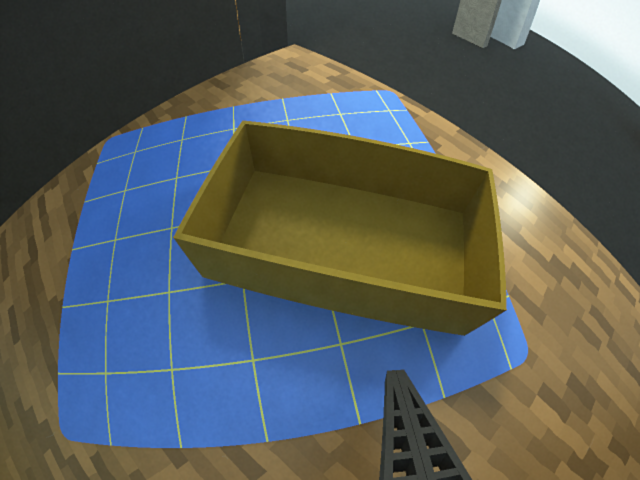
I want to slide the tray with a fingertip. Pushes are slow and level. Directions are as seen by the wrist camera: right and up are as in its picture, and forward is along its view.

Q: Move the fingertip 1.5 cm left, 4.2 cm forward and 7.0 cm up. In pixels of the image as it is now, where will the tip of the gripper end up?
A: [358, 237]

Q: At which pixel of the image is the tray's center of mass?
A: [349, 227]

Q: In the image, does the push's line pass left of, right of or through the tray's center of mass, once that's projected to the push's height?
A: Through it

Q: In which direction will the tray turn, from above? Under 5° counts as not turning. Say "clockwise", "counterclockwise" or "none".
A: none

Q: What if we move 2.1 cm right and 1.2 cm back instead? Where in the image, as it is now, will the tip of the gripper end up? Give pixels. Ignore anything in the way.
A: [441, 381]

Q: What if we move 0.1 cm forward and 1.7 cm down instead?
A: [391, 403]
